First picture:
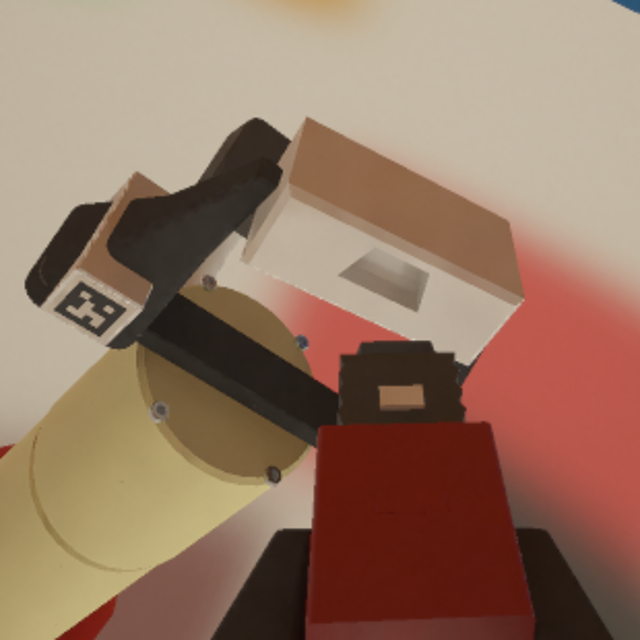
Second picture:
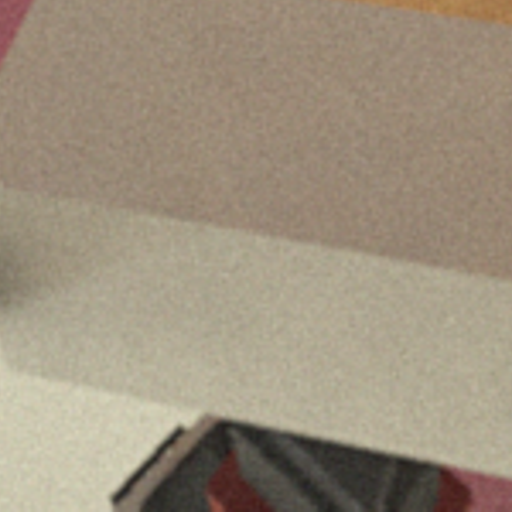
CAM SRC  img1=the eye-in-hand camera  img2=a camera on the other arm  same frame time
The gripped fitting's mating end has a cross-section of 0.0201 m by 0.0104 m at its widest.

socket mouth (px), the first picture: [390, 277]
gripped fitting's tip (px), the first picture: [395, 362]
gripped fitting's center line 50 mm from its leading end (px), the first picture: [413, 608]
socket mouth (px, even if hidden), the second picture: [347, 294]
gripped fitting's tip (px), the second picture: [330, 410]
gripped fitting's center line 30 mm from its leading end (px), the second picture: [339, 495]
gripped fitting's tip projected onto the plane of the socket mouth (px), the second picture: [326, 294]
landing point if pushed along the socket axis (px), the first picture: [397, 282]
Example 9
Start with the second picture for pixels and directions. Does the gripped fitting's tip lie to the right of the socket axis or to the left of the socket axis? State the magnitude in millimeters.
left, 2.1 mm
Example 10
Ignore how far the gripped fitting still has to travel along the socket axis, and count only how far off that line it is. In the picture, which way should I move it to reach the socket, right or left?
right
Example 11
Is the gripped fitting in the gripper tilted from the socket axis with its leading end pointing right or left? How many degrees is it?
left, 1°
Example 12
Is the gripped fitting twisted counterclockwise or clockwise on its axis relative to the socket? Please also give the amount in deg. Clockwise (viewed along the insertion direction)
counterclockwise, 29°
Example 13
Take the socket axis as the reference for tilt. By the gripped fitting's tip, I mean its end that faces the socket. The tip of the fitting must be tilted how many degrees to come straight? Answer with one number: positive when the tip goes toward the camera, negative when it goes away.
-7°
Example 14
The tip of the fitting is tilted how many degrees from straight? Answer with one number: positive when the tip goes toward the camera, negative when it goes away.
+7°
